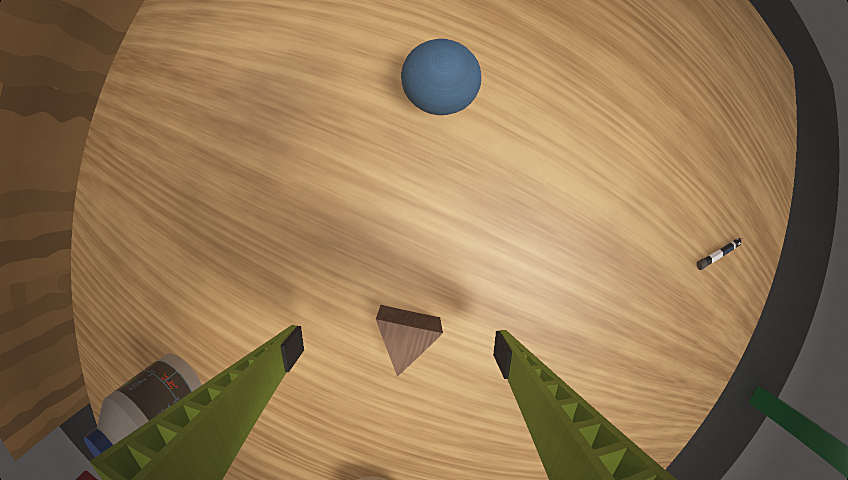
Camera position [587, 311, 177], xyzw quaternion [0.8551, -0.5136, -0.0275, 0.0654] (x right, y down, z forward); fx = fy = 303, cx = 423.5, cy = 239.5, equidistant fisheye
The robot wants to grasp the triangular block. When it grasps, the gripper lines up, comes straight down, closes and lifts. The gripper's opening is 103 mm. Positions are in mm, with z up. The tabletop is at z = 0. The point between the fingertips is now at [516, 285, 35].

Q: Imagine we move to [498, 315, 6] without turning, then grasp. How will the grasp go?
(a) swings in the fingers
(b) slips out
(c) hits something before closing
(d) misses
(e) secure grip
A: c

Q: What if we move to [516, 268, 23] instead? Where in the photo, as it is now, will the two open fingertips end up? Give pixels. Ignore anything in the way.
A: [336, 343] and [513, 344]

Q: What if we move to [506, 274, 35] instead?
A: [316, 361] and [502, 364]
